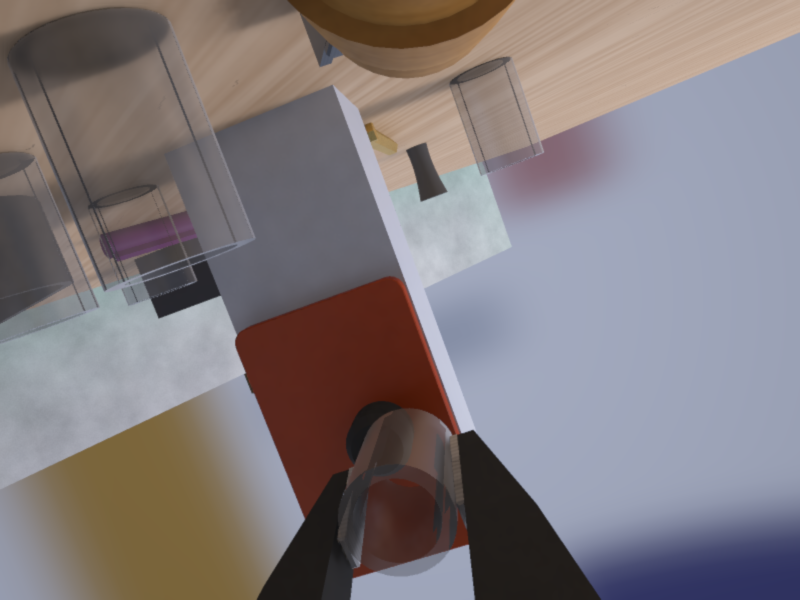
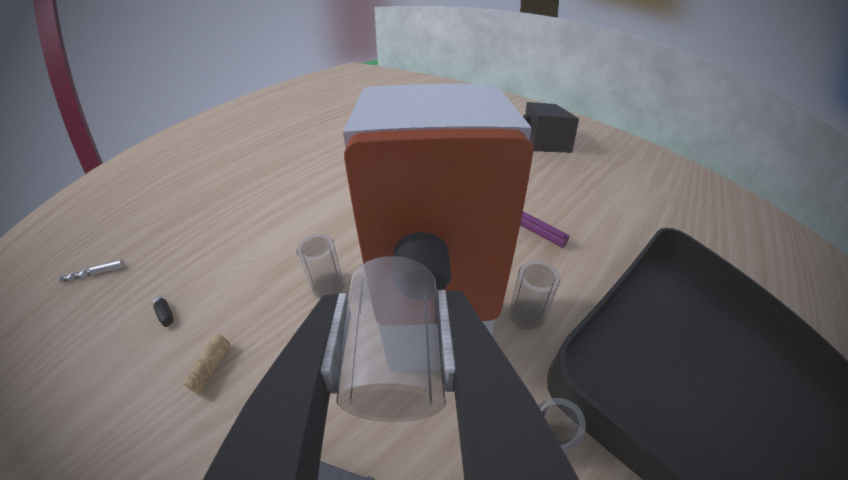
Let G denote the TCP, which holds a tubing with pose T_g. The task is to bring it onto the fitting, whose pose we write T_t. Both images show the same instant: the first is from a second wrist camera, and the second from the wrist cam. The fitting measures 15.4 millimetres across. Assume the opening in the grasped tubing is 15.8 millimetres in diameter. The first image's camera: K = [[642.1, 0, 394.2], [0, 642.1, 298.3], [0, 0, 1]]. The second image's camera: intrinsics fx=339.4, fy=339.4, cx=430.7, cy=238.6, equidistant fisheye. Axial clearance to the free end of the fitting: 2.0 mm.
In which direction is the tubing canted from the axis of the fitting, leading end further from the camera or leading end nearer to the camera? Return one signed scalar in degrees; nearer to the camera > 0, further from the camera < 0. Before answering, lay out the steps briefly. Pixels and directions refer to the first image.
If it were straight, the tubing would be seen about 22° from end-on
It's seen about 22° from end-on
Its tail end leans 22 - 22 = 0°
=> 0
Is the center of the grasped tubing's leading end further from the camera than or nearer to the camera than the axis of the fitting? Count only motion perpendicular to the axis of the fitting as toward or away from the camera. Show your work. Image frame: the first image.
The first image: leading end at [409, 453], fitting at [377, 449]
The second image: leading end at [393, 286], fitting at [422, 285]
Let g be the gap along the axis, d the offset away from the first image's camera, and s the offset to the right in the first image
s ≈ 7.3 mm
In the first image it looks -1.5 mm out along the axis: 0.39 g + 0.92 d - 0.06 s = -1.5
In the second image it looks -0.1 mm out along the axis: 0.75 g - 0.55 d - 0.37 s = -0.1
Solving: g = 2.0 mm, d = -2.0 mm
=> nearer
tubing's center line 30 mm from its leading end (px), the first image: [397, 518]
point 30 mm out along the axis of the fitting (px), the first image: [357, 512]
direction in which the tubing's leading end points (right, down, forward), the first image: [0.09, -0.15, 0.98]
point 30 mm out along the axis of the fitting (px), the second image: [427, 395]
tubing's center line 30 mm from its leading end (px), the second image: [391, 401]
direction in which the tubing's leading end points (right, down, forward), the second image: [-0.05, -0.65, 0.75]
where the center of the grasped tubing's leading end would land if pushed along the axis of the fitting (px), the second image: [393, 280]
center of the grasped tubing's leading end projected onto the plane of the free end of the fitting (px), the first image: [410, 449]
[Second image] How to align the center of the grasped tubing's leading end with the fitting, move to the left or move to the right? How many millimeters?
right, 7.3 mm
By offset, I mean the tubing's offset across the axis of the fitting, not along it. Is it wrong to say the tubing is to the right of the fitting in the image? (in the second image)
Yes
